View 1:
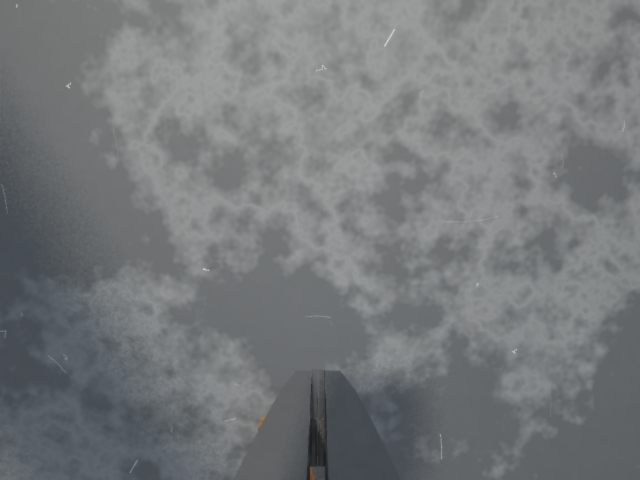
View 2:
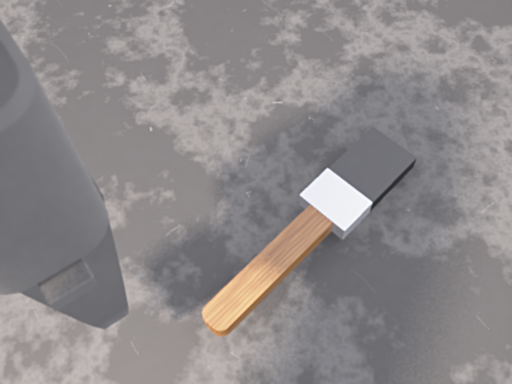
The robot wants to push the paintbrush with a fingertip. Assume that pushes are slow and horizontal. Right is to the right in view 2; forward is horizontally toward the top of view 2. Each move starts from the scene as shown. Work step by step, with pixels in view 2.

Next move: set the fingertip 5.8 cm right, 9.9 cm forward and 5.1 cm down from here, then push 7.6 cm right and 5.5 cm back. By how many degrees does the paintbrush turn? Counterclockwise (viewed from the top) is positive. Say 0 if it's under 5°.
Center of mass: (320, 217)
Path: (240, 184) to (370, 264)
Looking along the push, its line passes 1.0 cm right of the center of mass.
Pushing on the right turns it counterclockwise.
Answer: 39

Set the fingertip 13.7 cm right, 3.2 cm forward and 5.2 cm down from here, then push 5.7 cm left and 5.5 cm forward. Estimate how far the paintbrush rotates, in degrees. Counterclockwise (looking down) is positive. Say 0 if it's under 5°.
Center of mass: (320, 217)
Path: (376, 284) to (274, 201)
Looking along the push, its line passes 1.2 cm left of the center of mass.
Pushing on the left turns it clockwise.
Answer: -30

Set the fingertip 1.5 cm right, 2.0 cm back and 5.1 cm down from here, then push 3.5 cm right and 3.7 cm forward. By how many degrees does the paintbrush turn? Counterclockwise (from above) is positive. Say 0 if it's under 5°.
Center of mass: (320, 217)
Path: (159, 378) to (225, 310)
Looking along the push, its line passes 0.1 cm left of the center of mass.
That leaves almost no lever to turn it.
Answer: 0

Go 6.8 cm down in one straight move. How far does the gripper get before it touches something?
Path of the gripper's tip: (111, 312) to (140, 349)
Height above the table: 6.0 cm to -0.8 cm
After 6.0 cm, a finger hits the table at (129, 354).
Answer: About 6.0 cm

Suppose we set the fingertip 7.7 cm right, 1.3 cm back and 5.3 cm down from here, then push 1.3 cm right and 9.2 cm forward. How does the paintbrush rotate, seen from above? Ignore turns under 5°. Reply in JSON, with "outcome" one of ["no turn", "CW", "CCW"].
Center of mass: (320, 217)
Path: (273, 364) to (291, 213)
Looking along the push, its line passes 1.8 cm left of the center of mass.
Pushing on the left turns it clockwise.
Answer: {"outcome": "CW"}

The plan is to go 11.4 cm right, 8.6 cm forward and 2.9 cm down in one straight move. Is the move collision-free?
Path of the gripper's tip: (111, 312) to (334, 183)
Height above the table: 6.0 cm to 3.1 cm
Nothing is in the way.
Answer: Yes
